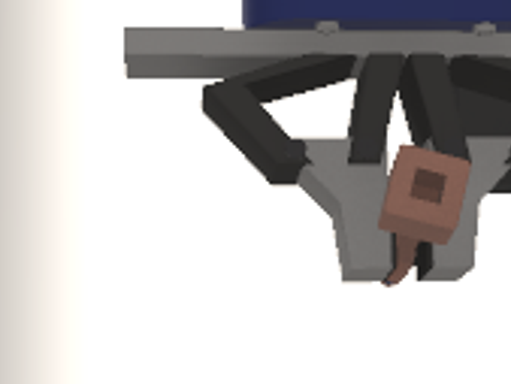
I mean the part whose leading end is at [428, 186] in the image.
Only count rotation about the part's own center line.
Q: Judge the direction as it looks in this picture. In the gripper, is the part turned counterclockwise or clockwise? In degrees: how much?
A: 16° clockwise
